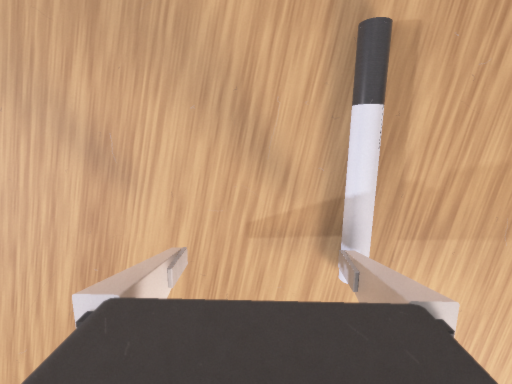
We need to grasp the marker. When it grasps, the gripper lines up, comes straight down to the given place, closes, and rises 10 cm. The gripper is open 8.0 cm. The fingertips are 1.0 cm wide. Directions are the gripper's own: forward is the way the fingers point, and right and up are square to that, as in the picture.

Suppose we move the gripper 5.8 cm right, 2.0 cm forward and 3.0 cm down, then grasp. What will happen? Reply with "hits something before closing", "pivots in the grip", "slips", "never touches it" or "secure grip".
never touches it

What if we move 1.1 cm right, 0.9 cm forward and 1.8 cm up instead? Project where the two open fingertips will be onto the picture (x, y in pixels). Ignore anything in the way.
[210, 217] and [355, 219]

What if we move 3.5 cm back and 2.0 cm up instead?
[160, 243] and [366, 247]
